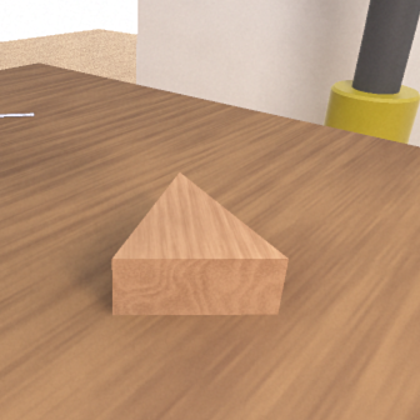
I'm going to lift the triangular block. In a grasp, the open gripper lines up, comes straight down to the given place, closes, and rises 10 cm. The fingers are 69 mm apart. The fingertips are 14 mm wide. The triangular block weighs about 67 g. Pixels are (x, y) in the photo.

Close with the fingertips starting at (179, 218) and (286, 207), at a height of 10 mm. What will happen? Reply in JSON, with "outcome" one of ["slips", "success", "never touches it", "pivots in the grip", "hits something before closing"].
{"outcome": "hits something before closing"}
